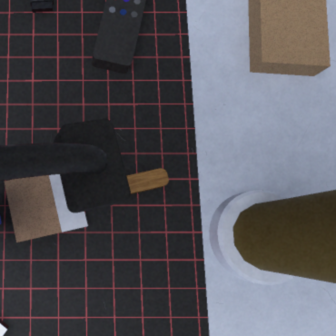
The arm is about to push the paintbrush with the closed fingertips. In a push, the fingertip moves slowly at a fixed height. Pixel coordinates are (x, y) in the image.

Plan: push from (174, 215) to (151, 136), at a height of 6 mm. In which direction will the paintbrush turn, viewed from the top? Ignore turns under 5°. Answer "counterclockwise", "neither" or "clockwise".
counterclockwise
